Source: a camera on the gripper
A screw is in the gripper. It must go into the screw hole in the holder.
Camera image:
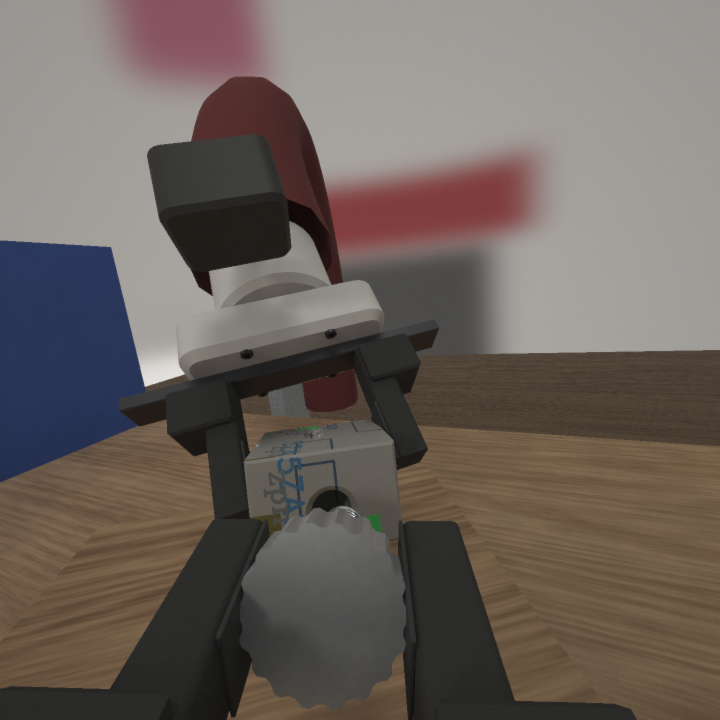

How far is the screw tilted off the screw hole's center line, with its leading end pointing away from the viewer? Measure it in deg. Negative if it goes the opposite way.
7
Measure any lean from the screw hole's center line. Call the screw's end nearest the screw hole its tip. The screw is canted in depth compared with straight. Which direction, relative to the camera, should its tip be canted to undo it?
Toward the camera
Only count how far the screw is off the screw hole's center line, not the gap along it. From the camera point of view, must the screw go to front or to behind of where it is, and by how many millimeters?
To behind, 1.0 mm
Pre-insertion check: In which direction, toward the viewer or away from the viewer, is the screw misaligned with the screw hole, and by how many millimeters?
Toward the viewer, 1.0 mm
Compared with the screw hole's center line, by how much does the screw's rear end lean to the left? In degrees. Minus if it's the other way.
8
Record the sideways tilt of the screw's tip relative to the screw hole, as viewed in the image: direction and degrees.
Right, 8°
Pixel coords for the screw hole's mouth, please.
(332, 512)
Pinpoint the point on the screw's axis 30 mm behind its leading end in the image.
(329, 585)
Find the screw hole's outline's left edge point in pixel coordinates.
(311, 516)
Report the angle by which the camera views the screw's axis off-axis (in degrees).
20°
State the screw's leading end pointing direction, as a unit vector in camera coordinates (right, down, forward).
[0.04, 0.12, 0.99]
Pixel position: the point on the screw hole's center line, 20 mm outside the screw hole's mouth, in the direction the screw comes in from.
(335, 546)
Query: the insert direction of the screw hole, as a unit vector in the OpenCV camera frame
[-0.12, 0.01, 0.99]
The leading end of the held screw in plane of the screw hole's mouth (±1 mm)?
No
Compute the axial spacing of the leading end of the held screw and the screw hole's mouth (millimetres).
12.8 mm
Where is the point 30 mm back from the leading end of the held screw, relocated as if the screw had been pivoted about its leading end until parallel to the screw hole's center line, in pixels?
(354, 602)
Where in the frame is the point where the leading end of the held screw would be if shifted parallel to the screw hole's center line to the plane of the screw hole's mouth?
(339, 507)
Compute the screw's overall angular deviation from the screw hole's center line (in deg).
11°
